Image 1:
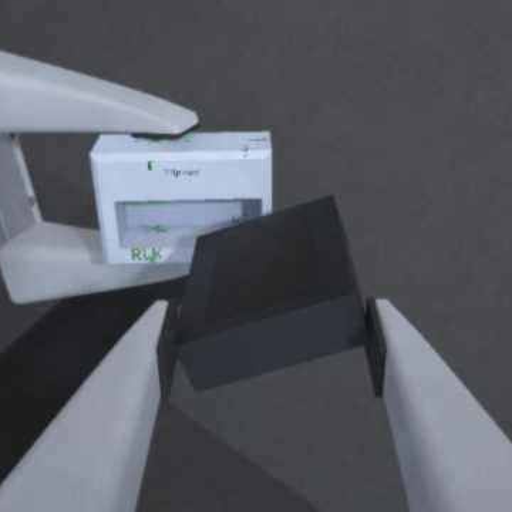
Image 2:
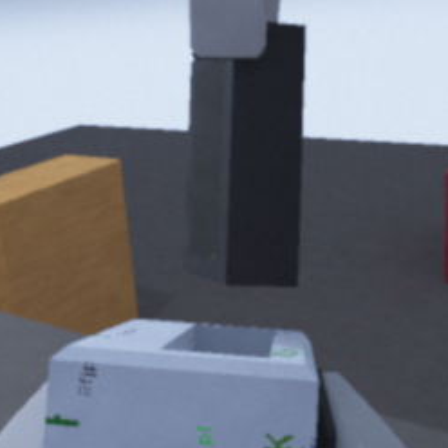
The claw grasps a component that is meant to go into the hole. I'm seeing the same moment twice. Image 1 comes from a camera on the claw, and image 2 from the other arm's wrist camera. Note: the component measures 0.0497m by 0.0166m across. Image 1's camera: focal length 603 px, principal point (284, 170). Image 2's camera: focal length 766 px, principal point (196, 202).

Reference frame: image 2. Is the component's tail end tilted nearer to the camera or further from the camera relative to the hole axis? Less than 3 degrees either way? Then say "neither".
neither
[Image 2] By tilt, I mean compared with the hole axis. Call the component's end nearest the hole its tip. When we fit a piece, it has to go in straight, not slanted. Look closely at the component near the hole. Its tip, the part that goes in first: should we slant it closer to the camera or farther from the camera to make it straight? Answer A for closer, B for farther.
A
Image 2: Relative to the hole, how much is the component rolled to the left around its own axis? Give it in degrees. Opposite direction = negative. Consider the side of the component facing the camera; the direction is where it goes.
-19
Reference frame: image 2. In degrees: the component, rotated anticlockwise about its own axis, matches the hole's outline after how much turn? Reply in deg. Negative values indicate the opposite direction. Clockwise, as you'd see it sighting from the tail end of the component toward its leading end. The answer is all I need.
-19
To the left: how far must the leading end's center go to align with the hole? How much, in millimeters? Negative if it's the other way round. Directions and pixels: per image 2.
+1
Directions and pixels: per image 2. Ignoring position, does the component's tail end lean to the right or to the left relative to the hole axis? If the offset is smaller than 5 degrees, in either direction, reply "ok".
ok
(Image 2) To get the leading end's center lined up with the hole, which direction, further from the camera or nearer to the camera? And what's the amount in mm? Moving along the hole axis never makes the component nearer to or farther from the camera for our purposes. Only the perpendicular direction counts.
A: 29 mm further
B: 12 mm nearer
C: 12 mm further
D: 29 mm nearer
D
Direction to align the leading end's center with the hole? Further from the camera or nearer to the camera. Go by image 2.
Nearer
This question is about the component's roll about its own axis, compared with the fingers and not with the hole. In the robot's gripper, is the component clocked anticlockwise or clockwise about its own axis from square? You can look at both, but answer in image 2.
Anticlockwise
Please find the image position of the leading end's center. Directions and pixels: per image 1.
(271, 235)
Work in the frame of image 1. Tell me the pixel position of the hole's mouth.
(190, 224)
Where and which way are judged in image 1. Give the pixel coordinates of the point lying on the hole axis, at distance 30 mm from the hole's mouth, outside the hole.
(183, 269)
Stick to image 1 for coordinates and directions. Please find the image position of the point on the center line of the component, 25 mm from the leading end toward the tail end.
(272, 274)
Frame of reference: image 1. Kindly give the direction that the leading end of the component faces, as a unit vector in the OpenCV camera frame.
[-0.02, -0.39, 0.92]
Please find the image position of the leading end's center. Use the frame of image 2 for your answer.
(233, 277)
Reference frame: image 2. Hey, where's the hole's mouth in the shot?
(226, 338)
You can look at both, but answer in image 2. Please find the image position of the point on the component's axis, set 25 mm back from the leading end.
(237, 178)
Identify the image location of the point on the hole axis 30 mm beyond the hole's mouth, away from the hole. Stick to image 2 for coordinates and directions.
(234, 197)
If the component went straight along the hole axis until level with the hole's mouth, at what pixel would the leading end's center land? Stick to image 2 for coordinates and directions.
(230, 325)
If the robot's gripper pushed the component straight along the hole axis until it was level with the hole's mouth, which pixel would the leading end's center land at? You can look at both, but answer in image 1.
(270, 218)
